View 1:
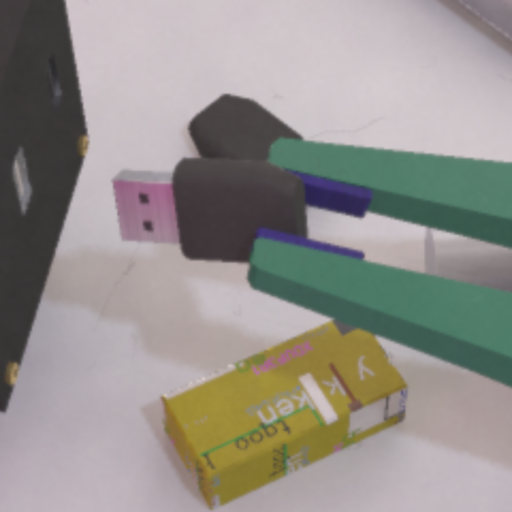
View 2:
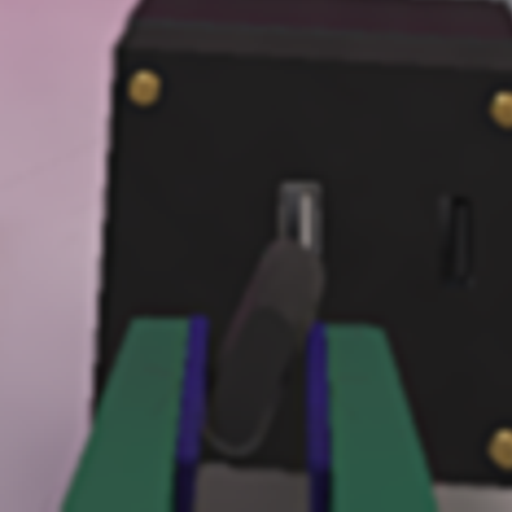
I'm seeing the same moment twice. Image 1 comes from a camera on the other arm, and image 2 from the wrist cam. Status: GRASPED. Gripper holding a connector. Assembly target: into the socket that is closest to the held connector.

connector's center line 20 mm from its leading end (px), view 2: (264, 338)

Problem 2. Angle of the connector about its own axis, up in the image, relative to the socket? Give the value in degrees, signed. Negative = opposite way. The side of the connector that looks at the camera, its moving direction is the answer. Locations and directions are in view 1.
26

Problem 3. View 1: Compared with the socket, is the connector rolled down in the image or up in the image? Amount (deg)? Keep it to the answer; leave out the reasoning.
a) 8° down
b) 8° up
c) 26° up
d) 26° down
c

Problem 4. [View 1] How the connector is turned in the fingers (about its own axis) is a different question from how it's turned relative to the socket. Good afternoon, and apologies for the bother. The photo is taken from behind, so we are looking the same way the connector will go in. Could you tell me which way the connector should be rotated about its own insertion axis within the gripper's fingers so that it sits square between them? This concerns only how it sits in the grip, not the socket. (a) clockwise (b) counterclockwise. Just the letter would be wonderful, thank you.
b

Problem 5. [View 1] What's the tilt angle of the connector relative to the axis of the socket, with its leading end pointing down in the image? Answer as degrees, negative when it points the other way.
5

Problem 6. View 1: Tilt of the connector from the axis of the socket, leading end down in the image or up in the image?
down
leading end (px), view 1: (121, 205)
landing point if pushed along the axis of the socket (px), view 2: (286, 231)
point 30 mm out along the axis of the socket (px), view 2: (291, 340)
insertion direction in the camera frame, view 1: [-0.99, -0.16, 0.05]

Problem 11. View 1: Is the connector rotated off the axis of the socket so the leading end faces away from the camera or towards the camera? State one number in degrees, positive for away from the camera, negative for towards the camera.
11

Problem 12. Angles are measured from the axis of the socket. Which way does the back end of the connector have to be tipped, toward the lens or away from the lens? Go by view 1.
Away from the lens
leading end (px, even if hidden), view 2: (279, 294)
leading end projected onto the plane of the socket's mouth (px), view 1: (19, 190)
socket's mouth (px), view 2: (299, 232)
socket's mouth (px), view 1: (21, 180)
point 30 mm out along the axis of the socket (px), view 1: (184, 205)
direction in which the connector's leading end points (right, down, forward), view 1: [-0.96, -0.10, 0.26]

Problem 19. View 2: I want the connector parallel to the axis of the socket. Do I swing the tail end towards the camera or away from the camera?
away

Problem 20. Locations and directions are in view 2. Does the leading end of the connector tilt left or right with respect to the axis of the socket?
right

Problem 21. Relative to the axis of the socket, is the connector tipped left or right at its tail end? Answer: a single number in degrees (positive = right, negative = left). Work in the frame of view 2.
-4
